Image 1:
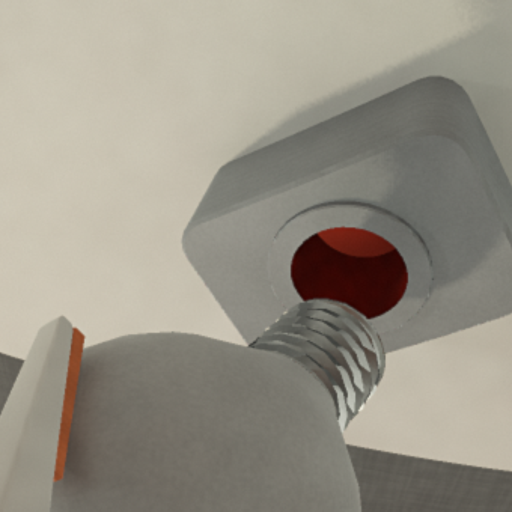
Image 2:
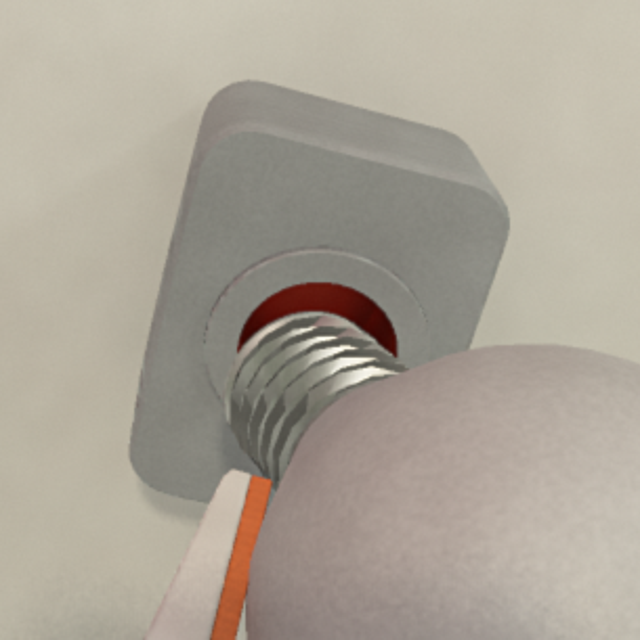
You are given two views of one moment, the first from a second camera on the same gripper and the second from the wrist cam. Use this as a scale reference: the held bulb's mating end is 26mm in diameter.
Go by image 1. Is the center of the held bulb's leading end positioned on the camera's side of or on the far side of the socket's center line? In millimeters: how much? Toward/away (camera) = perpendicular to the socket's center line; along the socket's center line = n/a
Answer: 6.1 mm to the far side
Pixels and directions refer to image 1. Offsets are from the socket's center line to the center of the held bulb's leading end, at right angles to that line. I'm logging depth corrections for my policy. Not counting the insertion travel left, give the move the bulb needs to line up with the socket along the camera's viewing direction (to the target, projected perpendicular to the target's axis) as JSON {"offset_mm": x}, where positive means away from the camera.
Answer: {"offset_mm": -6.1}
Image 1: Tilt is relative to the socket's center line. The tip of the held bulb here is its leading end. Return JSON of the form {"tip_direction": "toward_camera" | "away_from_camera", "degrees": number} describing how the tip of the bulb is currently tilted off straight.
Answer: {"tip_direction": "away_from_camera", "degrees": 10.4}
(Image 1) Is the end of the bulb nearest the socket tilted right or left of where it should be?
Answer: right
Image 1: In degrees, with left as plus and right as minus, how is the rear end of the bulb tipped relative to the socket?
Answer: +17.5°
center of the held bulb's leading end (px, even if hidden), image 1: (331, 350)
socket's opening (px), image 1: (348, 276)
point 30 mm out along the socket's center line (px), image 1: (327, 367)
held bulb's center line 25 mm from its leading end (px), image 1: (275, 409)
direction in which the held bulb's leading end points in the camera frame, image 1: [0.56, -0.16, 0.81]
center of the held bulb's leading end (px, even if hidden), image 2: (300, 386)
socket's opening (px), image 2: (318, 354)
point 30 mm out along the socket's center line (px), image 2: (333, 454)
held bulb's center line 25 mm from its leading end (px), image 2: (376, 465)
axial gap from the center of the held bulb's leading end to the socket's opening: 18.5 mm
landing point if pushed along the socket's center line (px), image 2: (294, 329)
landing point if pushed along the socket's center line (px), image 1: (344, 296)
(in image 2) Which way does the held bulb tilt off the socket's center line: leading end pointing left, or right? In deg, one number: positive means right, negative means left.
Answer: -20.2
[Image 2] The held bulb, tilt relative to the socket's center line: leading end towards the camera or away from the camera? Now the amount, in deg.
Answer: 1.3 degrees away
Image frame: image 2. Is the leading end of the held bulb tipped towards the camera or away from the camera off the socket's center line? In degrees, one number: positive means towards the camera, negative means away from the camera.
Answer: -1.3
